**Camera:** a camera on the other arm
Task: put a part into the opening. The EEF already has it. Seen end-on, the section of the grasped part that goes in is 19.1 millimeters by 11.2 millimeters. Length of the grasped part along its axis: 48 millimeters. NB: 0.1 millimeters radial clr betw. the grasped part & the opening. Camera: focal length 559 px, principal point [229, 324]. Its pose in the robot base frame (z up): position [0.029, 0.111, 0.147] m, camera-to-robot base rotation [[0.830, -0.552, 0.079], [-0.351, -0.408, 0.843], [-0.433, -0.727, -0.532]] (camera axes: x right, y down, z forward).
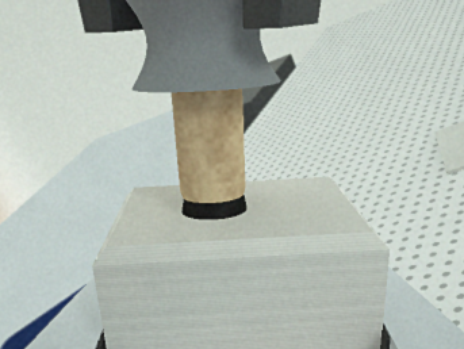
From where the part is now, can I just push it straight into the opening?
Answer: Yes. It's lined up and straight, so guide it straight in.

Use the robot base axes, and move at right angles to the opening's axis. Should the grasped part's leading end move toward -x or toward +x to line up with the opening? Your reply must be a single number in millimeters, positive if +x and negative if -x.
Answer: 0

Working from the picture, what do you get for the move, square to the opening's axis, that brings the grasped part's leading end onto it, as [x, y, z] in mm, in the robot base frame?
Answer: [0.1, 0.0, 0.0]
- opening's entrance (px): [214, 203]
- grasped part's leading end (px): [213, 188]
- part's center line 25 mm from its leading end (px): [203, 28]
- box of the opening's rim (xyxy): [181, 189, 246, 219]
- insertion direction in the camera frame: [0.05, 0.88, 0.47]
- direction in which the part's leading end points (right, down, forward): [0.05, 0.88, 0.47]
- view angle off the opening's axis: 74.2 degrees
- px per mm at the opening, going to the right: 5.6
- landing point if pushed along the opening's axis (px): [213, 203]
